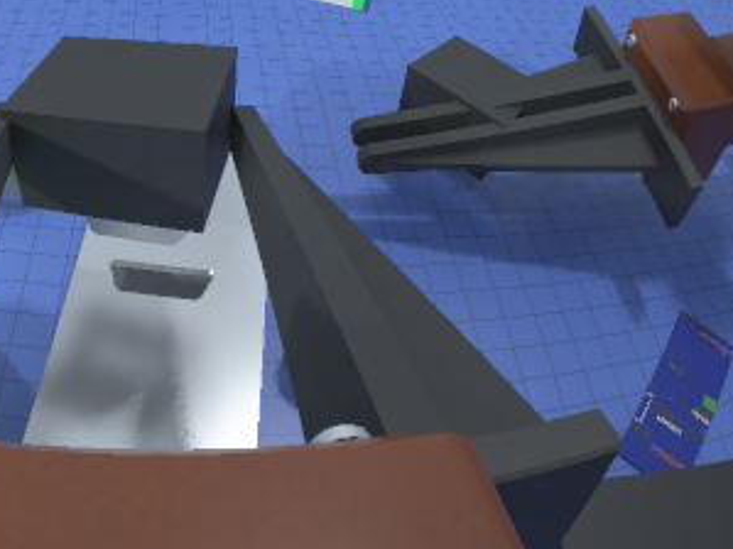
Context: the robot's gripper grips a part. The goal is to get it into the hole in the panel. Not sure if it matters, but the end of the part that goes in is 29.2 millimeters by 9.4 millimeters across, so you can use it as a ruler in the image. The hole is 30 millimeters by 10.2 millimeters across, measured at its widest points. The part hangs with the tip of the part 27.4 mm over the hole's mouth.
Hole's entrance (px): (159, 280)
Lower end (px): (137, 228)
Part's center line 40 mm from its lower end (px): (126, 92)
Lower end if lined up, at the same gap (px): (164, 216)
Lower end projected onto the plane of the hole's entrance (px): (135, 291)
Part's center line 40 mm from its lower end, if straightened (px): (141, 104)

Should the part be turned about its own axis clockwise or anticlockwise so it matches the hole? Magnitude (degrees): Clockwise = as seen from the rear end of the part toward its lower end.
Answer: Anticlockwise, 8°

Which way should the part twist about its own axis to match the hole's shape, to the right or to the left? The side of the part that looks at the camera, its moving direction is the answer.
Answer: Right

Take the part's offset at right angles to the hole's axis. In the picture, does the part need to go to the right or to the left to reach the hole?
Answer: It needs to go to the right.

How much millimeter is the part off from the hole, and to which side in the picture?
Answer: 6.7 mm to the left

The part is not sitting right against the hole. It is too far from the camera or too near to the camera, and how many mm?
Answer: Too near to the camera, by 4.5 mm.

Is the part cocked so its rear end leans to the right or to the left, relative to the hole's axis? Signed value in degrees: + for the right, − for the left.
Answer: -5

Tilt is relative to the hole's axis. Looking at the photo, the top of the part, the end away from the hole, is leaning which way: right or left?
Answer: left

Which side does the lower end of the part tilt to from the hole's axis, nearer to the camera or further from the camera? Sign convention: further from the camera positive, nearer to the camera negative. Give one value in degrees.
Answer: -7

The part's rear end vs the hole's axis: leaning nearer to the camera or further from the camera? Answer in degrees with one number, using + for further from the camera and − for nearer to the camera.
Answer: 7
